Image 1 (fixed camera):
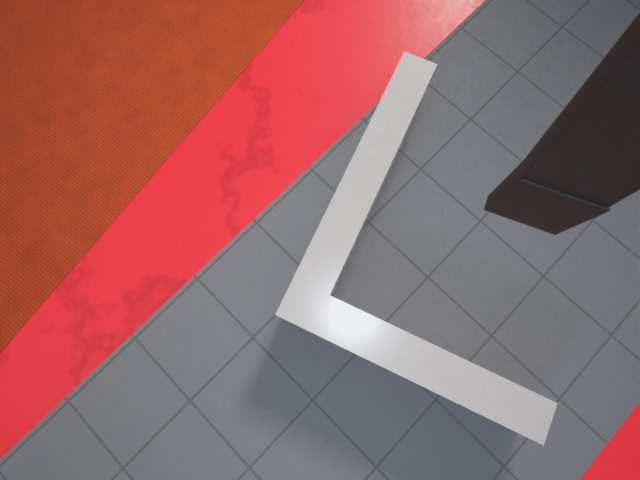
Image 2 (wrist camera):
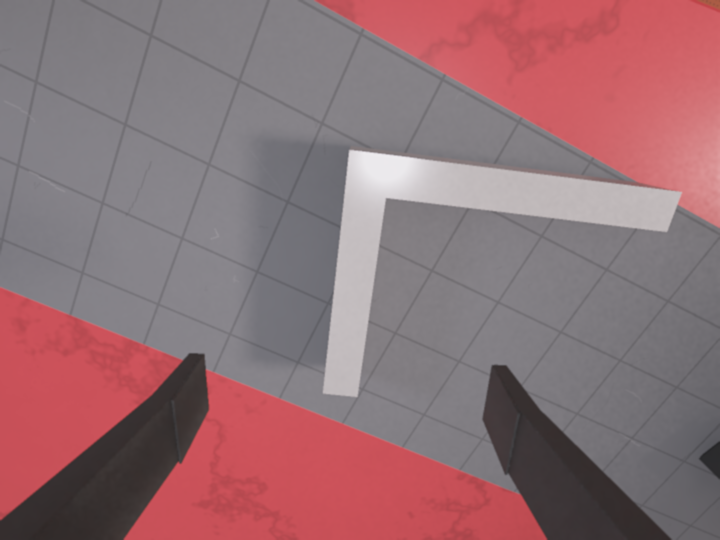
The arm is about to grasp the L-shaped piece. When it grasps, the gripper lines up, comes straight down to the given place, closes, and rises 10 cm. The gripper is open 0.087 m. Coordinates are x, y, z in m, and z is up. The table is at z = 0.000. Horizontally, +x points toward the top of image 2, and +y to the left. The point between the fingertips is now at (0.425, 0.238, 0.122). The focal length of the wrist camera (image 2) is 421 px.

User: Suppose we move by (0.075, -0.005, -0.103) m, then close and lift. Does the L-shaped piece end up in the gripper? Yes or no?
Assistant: No

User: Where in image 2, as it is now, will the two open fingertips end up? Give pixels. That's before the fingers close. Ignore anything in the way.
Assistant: (272, 123) and (453, 131)

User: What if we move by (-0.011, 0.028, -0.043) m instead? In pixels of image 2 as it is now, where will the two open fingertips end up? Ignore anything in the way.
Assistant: (178, 343) and (387, 352)

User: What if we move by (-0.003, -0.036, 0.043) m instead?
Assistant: (306, 513) and (704, 526)
